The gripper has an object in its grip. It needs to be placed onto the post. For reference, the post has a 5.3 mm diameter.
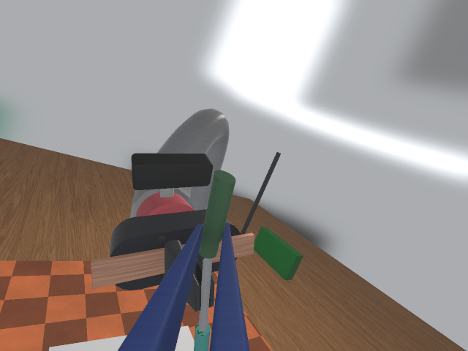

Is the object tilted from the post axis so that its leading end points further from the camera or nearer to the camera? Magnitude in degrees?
Further, 4°

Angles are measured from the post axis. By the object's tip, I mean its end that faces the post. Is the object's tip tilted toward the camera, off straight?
No.

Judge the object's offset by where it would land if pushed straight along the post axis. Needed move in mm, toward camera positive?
-6.3 mm

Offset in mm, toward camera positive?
6.3 mm

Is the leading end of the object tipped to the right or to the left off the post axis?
Left

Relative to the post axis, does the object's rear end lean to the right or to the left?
Right
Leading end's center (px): (207, 252)
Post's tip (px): (207, 260)
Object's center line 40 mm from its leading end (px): (222, 185)
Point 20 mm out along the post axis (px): (209, 229)
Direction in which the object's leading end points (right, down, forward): [-0.22, 0.92, 0.34]
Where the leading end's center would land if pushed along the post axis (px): (206, 267)
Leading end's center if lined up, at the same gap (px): (208, 245)
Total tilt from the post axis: 8°
